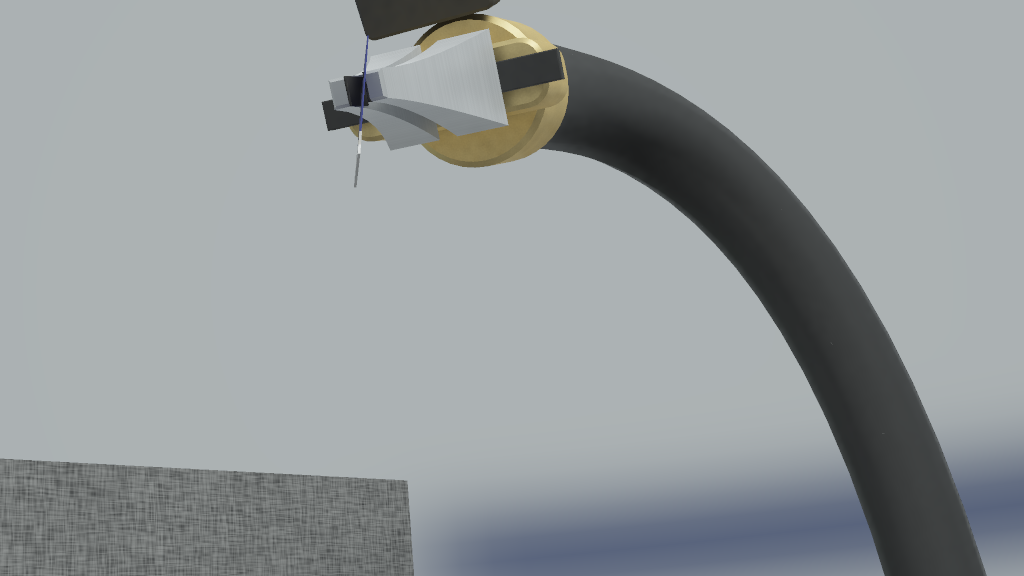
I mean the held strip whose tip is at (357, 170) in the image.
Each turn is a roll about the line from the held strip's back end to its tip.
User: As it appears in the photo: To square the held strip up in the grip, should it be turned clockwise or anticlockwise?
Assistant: anticlockwise
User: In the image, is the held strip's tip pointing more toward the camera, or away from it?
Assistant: toward
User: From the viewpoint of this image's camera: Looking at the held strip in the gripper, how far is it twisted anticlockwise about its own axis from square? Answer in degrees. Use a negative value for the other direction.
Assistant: -27.5
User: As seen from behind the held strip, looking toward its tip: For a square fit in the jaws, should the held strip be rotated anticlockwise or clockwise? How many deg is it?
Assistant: clockwise, 27.5°
